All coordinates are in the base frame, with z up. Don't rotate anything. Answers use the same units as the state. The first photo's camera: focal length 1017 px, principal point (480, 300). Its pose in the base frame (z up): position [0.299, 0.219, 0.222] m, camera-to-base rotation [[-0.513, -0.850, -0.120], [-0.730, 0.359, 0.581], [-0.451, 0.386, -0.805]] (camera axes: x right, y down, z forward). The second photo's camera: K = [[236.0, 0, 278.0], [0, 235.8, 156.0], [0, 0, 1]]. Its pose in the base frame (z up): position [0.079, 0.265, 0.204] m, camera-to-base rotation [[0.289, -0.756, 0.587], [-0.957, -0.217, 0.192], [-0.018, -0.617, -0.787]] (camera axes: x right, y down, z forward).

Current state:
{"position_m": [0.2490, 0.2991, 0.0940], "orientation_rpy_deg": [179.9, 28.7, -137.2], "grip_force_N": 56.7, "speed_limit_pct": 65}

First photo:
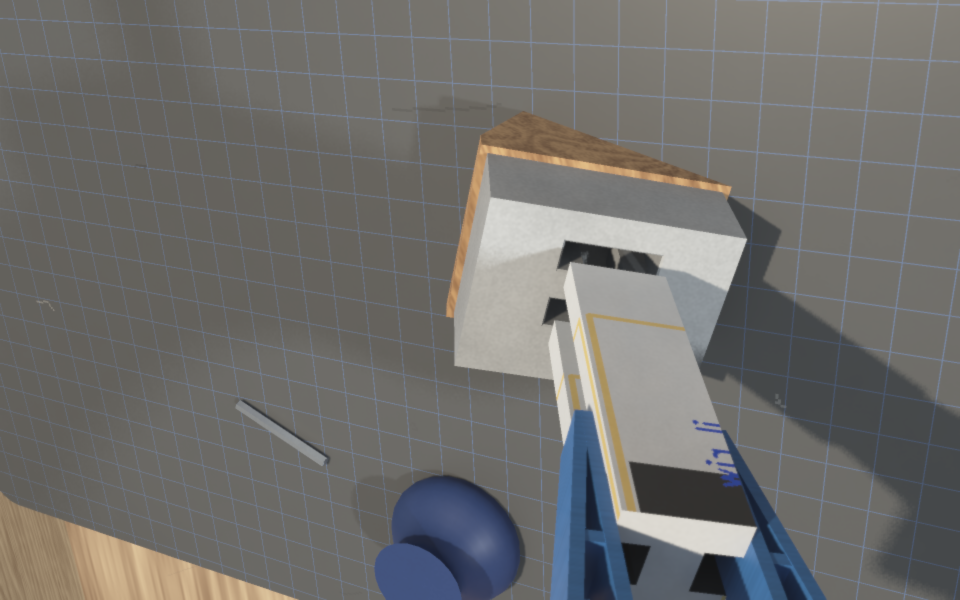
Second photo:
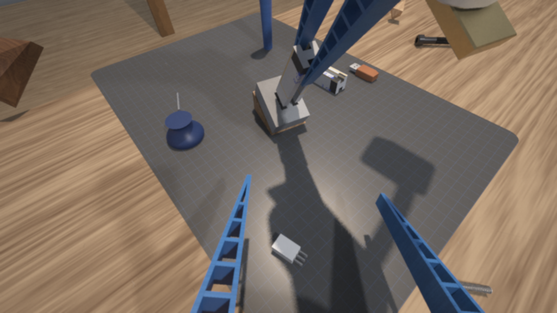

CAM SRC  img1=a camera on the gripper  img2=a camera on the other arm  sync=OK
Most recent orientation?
[179.9, 28.7, -137.2]

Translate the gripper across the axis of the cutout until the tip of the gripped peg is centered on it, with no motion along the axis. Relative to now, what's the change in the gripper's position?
[0.0002, -0.0002, 0.0000]
